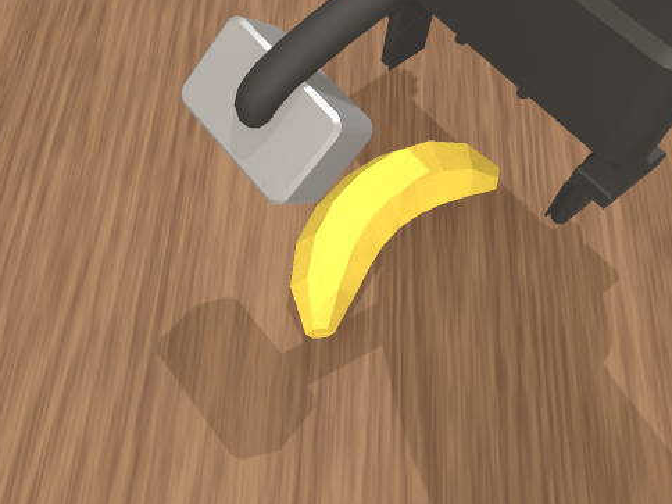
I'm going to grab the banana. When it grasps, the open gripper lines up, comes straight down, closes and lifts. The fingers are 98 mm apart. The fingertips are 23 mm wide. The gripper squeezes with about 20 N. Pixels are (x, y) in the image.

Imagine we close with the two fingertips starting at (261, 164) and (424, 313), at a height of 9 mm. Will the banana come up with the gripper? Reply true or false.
true
